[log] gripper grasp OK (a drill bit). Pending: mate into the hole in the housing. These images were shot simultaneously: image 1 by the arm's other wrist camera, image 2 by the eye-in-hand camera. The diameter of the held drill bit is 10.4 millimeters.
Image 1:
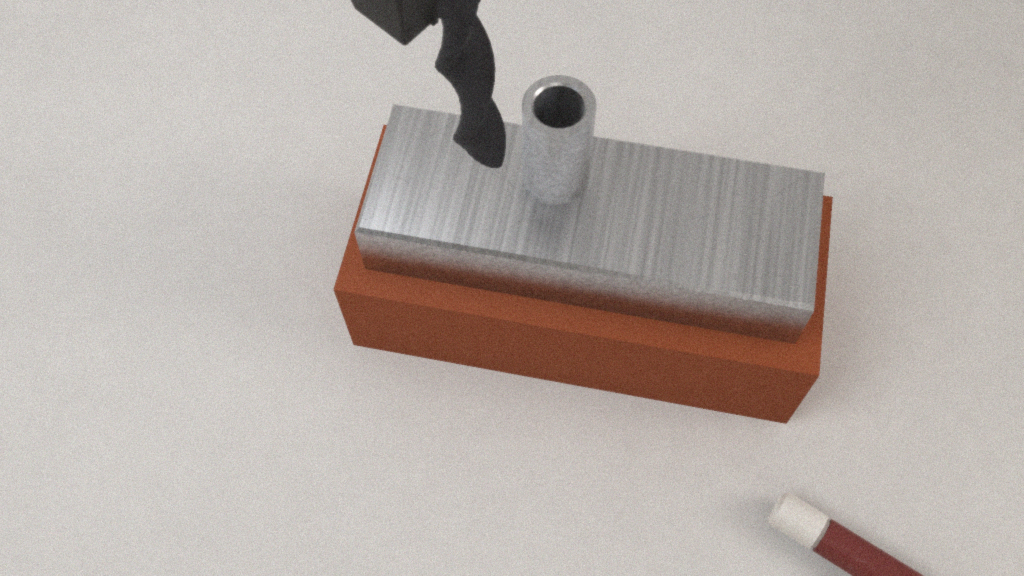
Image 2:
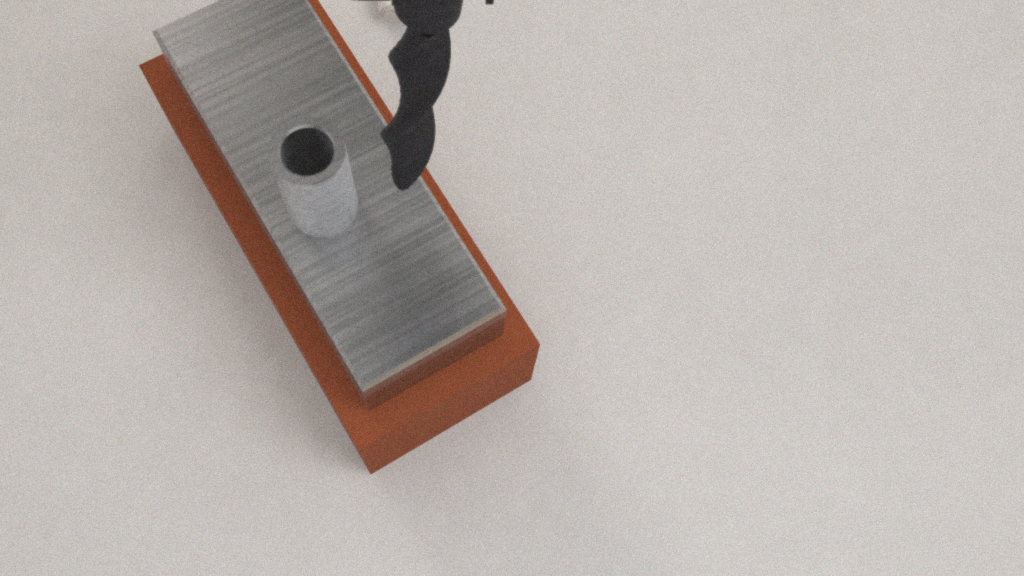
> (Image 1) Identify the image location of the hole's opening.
(559, 105)

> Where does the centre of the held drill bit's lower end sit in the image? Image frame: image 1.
(482, 151)

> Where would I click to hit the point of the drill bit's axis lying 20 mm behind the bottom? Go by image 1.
(472, 101)

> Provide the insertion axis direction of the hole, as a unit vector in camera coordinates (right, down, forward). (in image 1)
[0.01, 0.44, 0.90]

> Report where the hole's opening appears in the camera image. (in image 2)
(306, 150)

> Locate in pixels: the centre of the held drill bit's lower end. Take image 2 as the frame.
(402, 167)

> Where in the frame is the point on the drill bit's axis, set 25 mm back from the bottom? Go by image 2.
(412, 101)

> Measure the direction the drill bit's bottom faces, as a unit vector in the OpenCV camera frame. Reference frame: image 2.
[-0.17, 0.36, 0.92]

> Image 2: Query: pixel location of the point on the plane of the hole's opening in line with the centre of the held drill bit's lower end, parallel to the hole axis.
(402, 168)

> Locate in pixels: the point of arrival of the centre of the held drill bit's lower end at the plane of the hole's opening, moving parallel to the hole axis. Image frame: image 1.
(482, 153)

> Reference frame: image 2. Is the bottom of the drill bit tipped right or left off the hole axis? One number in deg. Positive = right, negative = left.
-7

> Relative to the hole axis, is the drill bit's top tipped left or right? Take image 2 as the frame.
right

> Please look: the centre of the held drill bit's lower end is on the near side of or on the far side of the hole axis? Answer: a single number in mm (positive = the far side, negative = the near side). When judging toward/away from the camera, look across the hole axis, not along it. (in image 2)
-7.9

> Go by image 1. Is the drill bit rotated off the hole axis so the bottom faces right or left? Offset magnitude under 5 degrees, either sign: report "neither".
neither
